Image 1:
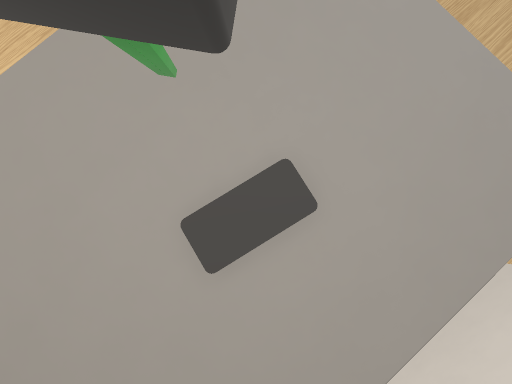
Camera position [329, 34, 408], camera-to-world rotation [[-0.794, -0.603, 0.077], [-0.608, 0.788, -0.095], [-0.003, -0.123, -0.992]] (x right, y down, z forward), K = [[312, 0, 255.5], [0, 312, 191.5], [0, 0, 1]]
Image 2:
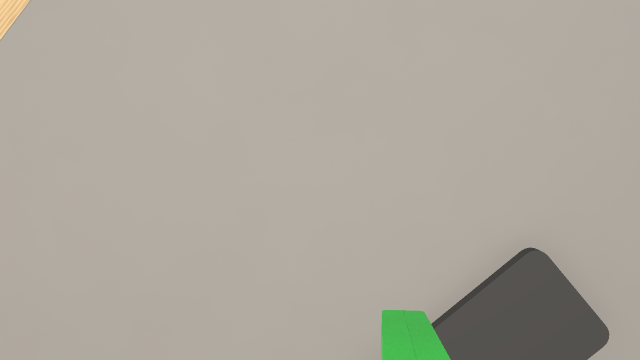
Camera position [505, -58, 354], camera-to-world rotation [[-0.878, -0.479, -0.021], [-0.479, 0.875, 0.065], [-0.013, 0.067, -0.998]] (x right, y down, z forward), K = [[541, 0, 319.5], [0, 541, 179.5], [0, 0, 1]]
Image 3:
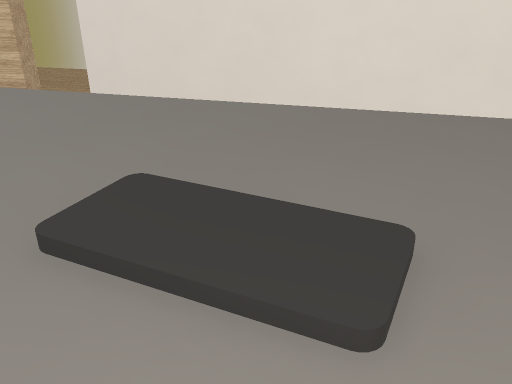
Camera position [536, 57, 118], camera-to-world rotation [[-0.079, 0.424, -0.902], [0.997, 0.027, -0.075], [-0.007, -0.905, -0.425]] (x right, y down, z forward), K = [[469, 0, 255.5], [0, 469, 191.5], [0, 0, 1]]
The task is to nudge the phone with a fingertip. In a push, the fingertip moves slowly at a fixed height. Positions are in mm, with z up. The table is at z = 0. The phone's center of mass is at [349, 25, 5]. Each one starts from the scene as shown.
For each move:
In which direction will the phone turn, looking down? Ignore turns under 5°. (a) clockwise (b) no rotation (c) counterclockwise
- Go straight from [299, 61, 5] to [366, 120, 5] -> a
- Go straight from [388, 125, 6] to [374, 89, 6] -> b
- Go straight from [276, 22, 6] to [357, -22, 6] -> c
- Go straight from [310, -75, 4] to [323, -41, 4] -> b
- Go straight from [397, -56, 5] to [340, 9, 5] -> a
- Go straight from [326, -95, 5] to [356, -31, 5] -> c
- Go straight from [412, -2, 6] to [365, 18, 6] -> b
